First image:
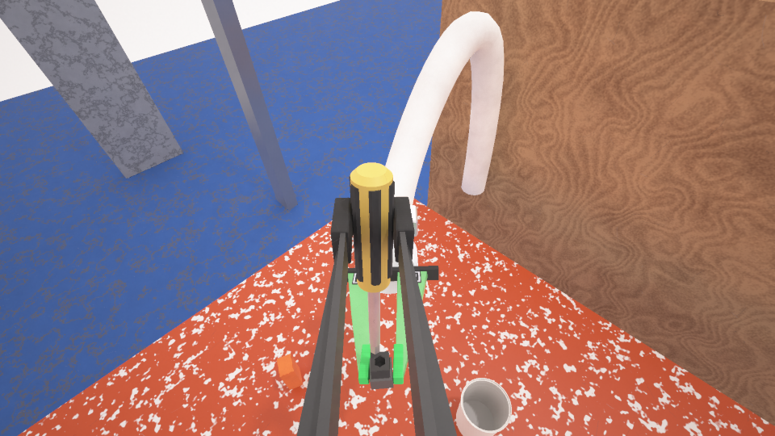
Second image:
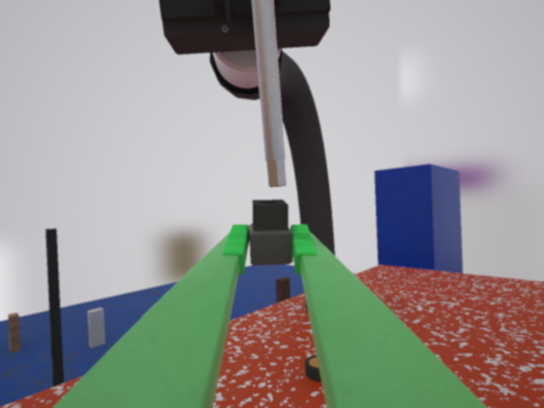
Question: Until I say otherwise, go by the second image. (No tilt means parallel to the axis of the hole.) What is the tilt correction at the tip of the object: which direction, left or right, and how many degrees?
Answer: Left, 4°

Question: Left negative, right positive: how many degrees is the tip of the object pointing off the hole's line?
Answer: 4°

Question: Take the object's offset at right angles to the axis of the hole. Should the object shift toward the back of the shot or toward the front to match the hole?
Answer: Toward the back

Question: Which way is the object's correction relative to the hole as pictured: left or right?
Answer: Left
